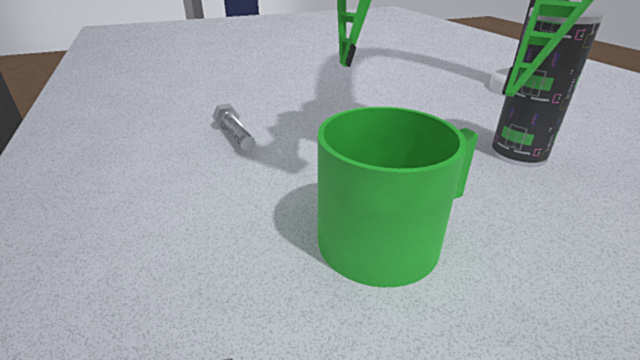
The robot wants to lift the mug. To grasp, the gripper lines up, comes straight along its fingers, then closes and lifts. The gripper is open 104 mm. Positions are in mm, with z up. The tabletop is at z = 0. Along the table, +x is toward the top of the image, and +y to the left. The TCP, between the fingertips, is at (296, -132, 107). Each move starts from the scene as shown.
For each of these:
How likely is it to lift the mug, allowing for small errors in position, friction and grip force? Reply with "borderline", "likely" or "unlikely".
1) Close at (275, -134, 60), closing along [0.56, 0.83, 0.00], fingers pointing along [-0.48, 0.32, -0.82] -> likely
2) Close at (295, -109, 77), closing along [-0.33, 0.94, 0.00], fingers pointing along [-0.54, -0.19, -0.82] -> unlikely
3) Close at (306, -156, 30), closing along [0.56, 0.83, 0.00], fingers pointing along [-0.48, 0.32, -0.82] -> unlikely
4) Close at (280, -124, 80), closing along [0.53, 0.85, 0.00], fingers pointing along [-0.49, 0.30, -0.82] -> borderline
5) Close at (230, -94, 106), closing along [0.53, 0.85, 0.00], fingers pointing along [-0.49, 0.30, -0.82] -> unlikely
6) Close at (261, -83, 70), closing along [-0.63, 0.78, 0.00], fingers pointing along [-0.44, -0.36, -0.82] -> unlikely
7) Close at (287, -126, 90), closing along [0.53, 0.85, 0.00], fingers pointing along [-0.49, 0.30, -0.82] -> unlikely
